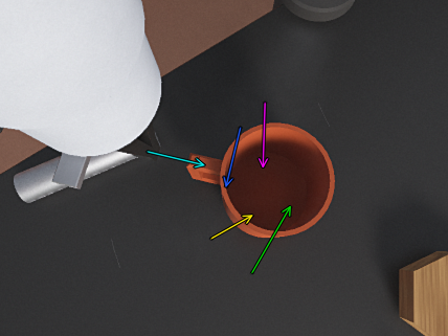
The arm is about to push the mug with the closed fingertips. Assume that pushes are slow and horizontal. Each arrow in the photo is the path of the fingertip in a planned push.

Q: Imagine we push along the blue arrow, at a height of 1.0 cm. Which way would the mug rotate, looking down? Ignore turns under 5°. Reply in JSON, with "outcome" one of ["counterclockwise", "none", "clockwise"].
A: {"outcome": "counterclockwise"}
